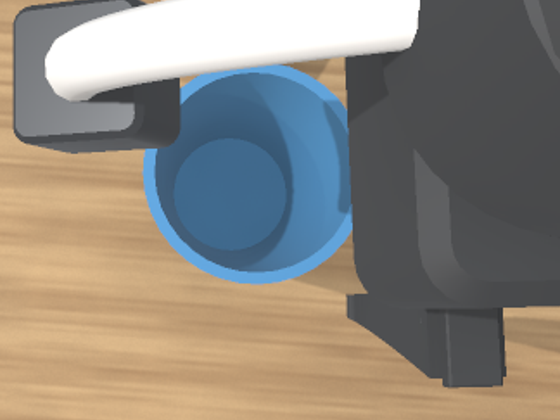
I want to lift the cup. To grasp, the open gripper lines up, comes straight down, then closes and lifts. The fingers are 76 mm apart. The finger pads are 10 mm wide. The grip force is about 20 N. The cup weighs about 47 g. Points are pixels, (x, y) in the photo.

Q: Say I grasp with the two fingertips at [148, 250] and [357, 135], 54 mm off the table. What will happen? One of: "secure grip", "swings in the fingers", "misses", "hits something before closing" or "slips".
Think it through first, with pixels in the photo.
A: Way in: clear.
The fingers overlap it by 23 mm from their tips.
Width at the pads: 65 mm
Once gripped, the pads press on it head-on.
Weight: about 47 g
Center of mass: [240, 185], 5 mm horizontally from the middle of where it's gripped
The pads can hold that.
Answer: secure grip
